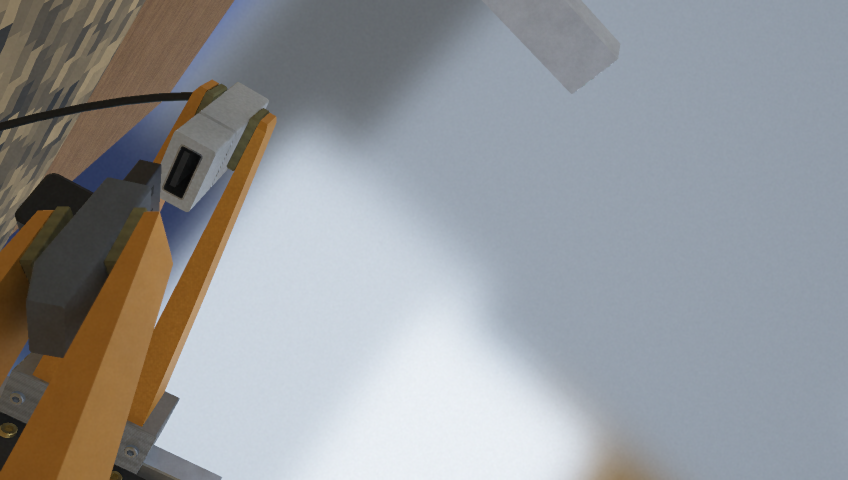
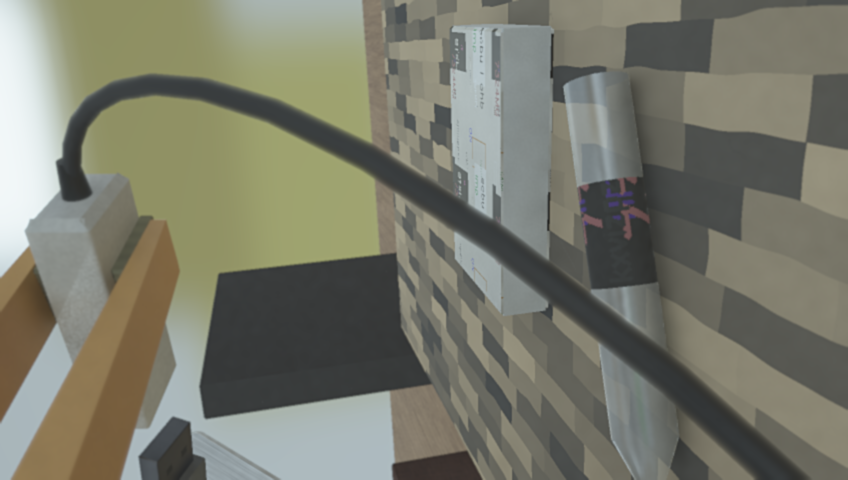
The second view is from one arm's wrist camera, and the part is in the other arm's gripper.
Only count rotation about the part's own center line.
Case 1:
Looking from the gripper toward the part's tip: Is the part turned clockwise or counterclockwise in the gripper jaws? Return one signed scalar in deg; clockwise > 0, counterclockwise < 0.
+13

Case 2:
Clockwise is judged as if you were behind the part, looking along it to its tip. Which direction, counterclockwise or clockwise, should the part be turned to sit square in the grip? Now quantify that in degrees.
counterclockwise, 13°

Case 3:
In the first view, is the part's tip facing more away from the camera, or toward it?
away
